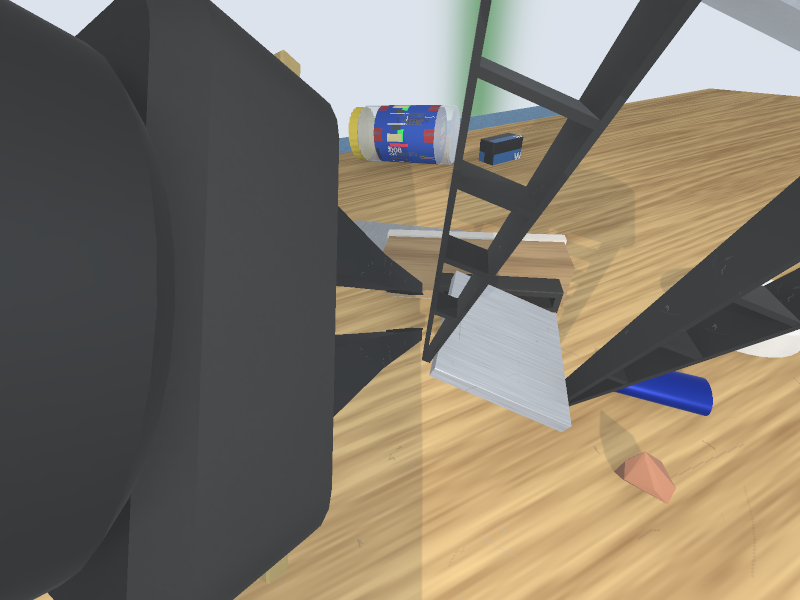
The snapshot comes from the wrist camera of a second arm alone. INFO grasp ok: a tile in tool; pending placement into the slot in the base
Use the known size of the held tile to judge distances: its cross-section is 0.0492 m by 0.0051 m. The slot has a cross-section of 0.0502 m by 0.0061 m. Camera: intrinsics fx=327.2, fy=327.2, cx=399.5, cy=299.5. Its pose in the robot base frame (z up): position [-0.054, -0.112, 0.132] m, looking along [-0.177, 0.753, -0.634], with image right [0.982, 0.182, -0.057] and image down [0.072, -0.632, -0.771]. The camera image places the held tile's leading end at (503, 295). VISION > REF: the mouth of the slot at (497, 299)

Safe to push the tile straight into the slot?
Not yet. Swing the tile's tail end 5° right, pivoting on its leading end. Roll it 22° counterclockwise, as seen from its tail end. Shift the tile 3 mm left and 5 mm away from the camera. Then guide it straight in.
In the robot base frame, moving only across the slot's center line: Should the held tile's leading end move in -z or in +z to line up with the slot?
-z
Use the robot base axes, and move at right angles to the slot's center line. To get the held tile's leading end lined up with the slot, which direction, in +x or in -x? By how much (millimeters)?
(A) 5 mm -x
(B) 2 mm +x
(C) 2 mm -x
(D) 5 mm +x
C
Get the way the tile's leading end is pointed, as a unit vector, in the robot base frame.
[0.08, 1.00, 0.02]
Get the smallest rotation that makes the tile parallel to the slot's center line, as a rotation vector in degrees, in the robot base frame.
[-1, 0, 5]
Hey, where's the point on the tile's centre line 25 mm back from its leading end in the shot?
(502, 335)
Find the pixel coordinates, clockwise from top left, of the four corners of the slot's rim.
(443, 291), (555, 298), (552, 308), (443, 300)
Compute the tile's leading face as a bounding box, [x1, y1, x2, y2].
[451, 270, 556, 320]
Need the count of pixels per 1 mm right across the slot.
2.2
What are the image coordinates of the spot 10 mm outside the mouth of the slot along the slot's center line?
(498, 313)
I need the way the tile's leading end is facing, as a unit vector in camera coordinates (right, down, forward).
[0.25, -0.64, 0.72]
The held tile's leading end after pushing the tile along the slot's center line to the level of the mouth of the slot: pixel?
(503, 291)
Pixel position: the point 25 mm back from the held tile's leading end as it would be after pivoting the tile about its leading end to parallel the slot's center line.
(507, 335)
